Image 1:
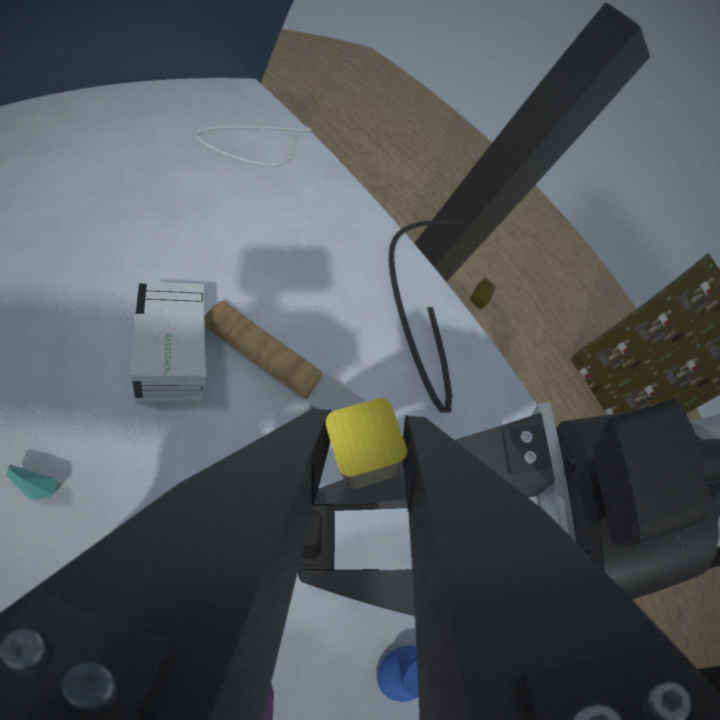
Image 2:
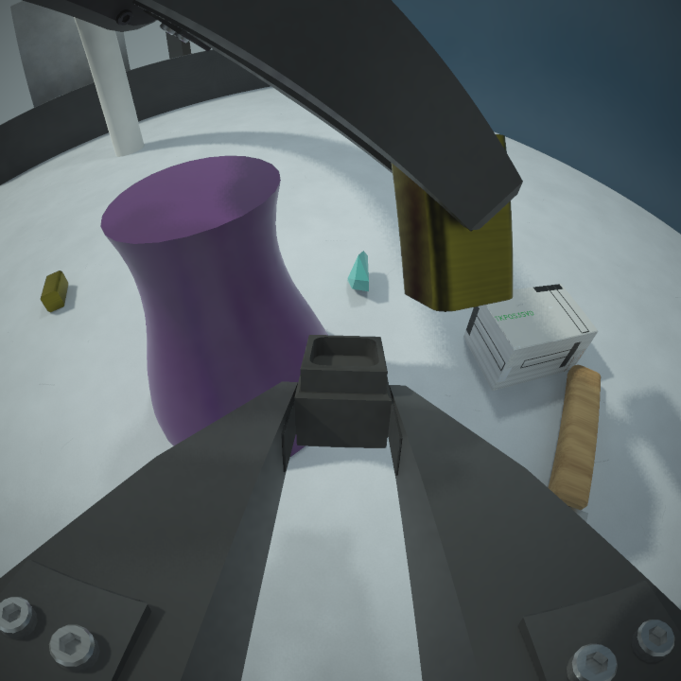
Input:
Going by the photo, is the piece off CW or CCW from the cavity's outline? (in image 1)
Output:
It's off 16° CCW.

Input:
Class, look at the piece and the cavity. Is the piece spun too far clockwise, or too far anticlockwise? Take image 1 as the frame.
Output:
anticlockwise

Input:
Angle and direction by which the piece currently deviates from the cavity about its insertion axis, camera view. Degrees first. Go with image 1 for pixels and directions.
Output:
16° counterclockwise

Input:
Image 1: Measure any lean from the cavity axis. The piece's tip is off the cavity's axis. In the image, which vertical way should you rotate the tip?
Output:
Down

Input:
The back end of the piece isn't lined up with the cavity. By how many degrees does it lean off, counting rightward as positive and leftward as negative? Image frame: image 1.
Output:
-2°

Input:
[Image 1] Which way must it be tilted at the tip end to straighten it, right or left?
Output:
left

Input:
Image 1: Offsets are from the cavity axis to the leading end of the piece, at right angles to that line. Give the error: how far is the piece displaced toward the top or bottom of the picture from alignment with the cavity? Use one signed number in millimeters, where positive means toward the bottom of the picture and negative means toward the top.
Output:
-20.8 mm

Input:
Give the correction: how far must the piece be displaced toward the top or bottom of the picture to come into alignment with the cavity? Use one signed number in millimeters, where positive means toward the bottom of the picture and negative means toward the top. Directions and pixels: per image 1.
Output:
+20.8 mm

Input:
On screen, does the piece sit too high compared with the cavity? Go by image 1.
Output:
Yes

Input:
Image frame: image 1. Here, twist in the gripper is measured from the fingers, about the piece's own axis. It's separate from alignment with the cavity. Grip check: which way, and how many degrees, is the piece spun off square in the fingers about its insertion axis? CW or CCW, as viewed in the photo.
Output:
CCW 21°

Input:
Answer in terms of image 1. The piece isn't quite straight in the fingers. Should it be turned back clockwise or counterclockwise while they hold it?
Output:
It should be turned back clockwise, 21 degrees.

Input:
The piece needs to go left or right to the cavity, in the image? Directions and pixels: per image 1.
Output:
Left
